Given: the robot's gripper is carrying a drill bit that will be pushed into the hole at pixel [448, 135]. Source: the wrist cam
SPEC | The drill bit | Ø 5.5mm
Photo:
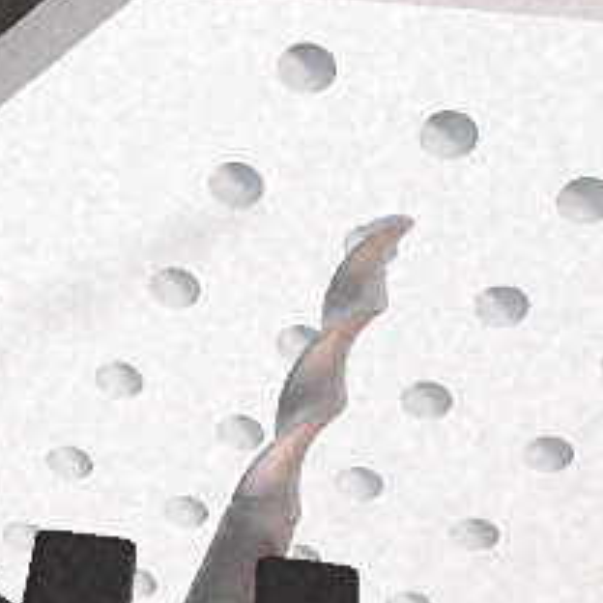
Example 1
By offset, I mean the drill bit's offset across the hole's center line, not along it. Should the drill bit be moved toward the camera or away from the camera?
away from the camera
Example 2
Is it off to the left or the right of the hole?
left
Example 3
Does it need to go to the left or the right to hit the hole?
right
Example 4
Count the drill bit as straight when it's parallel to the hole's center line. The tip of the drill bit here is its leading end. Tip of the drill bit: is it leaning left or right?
Right.
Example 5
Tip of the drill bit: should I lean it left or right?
Left.
